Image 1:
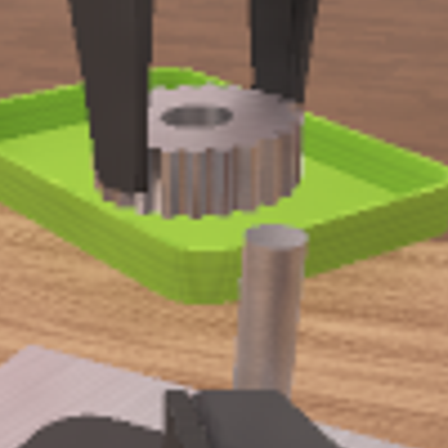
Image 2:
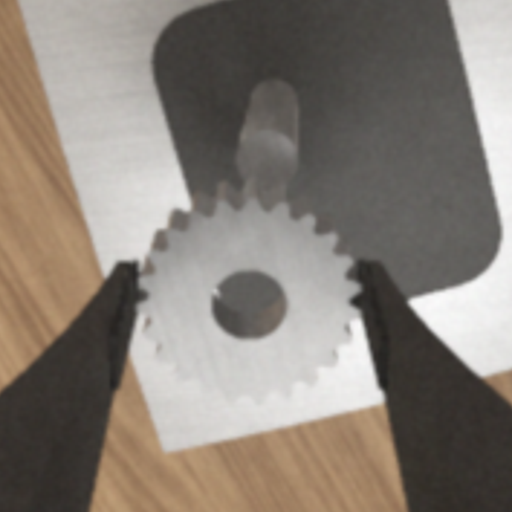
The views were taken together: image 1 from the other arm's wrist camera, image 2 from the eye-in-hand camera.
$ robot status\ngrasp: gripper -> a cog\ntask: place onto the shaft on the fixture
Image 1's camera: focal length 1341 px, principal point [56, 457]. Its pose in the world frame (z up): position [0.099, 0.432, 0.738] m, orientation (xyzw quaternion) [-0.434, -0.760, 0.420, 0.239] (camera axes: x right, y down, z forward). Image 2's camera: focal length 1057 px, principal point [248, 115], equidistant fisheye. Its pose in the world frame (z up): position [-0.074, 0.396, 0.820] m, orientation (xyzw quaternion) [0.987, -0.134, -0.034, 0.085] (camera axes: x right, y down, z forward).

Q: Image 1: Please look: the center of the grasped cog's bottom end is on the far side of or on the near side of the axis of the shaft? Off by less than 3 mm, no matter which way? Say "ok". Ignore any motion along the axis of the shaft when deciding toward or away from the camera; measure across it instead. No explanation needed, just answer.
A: far side
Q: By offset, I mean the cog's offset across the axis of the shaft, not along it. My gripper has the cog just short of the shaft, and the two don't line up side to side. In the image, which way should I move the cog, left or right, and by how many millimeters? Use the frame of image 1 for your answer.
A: Right, 13.3 mm
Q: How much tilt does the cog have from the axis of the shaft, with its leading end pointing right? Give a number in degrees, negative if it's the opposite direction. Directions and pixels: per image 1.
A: 3
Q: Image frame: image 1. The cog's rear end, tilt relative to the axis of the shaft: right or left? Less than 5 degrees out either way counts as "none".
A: none
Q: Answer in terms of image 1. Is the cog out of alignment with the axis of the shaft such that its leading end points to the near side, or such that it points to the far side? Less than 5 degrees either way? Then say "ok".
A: ok
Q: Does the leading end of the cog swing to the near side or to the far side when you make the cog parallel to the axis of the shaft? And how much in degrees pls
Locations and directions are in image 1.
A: near side, 1 degree
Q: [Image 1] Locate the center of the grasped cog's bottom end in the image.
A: [196, 179]
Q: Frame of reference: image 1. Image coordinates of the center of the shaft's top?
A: [275, 236]
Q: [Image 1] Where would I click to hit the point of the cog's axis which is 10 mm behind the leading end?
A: [196, 120]
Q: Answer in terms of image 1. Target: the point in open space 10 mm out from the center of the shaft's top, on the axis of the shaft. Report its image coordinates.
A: [281, 175]
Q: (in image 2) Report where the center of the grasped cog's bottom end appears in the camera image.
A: [249, 280]
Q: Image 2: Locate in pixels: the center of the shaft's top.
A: [266, 160]
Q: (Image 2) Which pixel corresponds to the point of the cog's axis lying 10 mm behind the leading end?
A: [249, 303]
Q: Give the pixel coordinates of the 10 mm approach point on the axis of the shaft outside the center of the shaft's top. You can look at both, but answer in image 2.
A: [265, 174]
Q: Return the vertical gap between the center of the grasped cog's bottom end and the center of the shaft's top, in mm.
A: 3.4 mm
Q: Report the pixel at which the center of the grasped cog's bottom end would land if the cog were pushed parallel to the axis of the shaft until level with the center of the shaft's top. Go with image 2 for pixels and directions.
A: [249, 273]
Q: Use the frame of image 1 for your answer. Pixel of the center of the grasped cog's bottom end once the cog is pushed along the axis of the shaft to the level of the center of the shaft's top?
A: [195, 199]
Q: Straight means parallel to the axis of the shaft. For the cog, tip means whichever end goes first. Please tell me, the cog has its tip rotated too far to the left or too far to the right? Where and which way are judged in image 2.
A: Too far to the left.
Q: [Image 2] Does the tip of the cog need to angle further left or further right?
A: Further right
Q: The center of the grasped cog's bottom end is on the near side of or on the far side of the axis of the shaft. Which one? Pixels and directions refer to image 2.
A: far side
